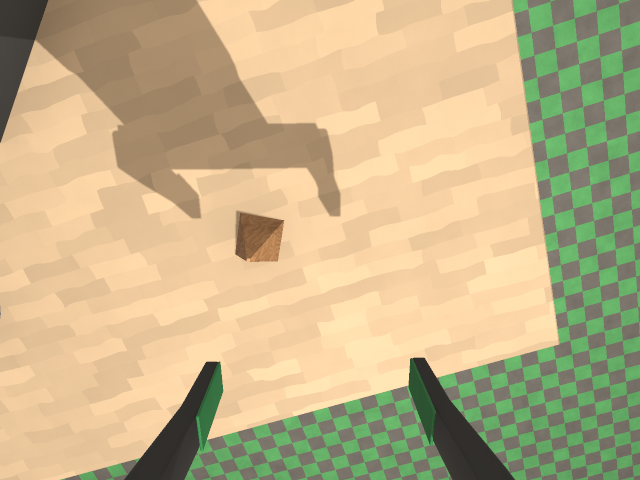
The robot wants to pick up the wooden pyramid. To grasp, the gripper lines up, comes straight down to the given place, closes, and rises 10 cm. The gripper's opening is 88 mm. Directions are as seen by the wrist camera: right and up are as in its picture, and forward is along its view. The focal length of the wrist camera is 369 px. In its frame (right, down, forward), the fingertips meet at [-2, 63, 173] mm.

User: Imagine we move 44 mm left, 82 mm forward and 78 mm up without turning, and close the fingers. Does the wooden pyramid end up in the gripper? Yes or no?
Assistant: No
